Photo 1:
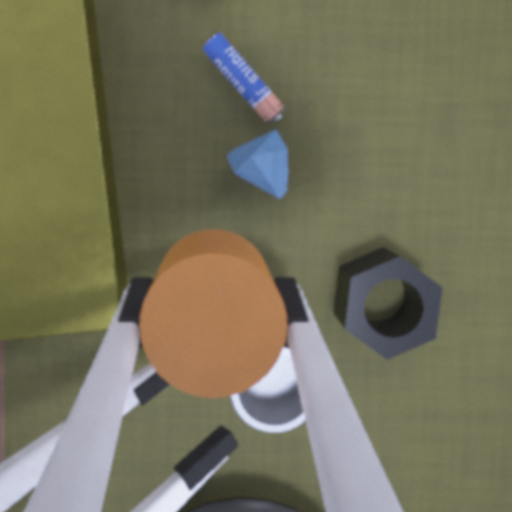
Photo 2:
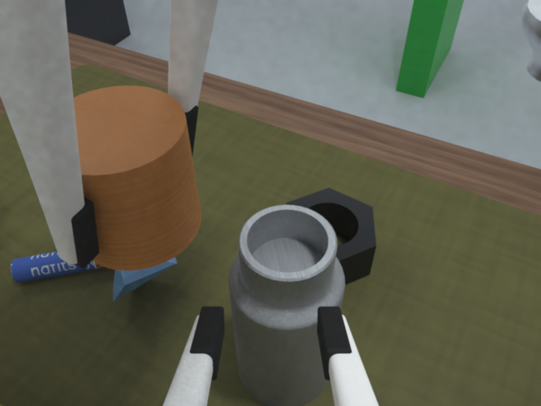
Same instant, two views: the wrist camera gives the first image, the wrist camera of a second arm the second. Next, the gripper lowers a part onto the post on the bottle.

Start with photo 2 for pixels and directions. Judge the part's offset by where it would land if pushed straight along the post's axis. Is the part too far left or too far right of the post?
left

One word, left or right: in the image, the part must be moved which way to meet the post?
right

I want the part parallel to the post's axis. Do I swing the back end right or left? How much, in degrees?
0°

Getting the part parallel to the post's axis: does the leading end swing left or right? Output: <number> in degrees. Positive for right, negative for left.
0

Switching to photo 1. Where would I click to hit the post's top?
(274, 389)

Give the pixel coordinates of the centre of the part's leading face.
(213, 285)

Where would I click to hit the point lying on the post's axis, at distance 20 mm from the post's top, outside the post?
(284, 427)

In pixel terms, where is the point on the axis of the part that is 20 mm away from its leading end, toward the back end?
(213, 308)

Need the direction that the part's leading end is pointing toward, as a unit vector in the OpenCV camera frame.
[0.00, -0.05, 1.00]

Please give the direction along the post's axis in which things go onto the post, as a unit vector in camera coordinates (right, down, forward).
[0.00, -0.05, 1.00]

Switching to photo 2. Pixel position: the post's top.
(287, 239)

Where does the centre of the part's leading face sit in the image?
(140, 222)

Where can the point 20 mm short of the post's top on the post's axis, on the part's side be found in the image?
(288, 187)

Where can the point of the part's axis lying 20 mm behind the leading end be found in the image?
(124, 166)

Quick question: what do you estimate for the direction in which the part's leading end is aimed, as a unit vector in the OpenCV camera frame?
[0.01, 0.70, 0.71]

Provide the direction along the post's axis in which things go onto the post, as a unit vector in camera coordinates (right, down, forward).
[0.01, 0.70, 0.71]

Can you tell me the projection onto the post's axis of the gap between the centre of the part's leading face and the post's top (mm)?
7.6

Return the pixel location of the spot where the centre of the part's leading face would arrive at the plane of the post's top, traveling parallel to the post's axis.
(145, 240)

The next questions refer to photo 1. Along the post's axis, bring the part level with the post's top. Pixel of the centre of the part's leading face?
(213, 278)
